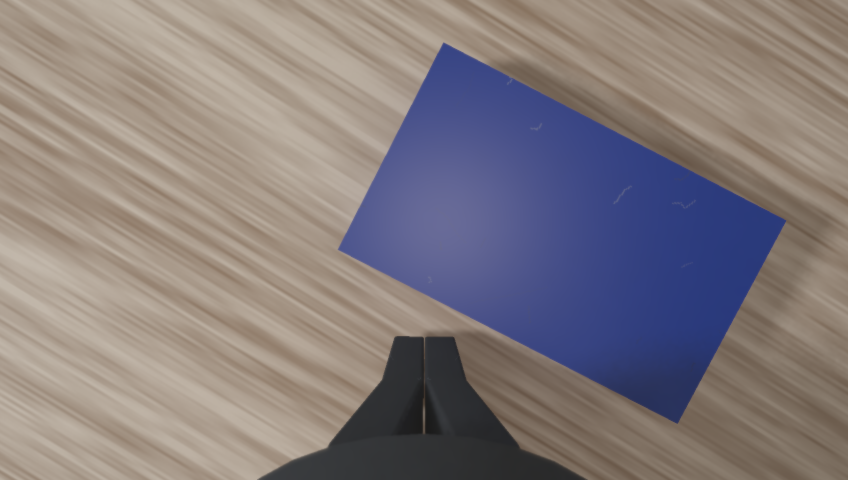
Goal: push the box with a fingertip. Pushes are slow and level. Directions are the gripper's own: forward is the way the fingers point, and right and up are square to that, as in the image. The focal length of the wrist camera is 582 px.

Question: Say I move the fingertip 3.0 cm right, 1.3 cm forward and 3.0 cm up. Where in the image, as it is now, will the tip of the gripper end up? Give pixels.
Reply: (545, 235)

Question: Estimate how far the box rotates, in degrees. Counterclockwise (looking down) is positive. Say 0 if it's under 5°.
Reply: 0

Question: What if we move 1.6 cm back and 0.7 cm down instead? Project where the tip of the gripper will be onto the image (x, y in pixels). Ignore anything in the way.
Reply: (423, 435)
